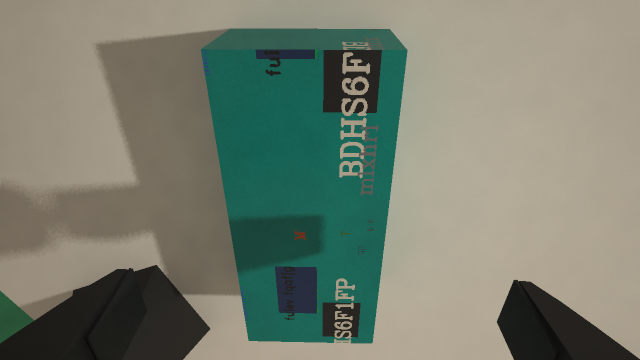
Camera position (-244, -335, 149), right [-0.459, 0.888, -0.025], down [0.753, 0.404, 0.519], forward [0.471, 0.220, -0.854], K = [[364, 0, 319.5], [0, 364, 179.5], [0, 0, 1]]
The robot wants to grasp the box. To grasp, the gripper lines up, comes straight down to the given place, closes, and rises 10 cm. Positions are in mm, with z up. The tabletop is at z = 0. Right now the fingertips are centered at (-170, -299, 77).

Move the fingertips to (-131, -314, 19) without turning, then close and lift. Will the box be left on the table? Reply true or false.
true

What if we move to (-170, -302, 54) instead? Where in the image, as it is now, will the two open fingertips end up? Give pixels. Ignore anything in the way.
(159, 233) and (467, 242)

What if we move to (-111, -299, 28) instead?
(158, 285) and (376, 292)
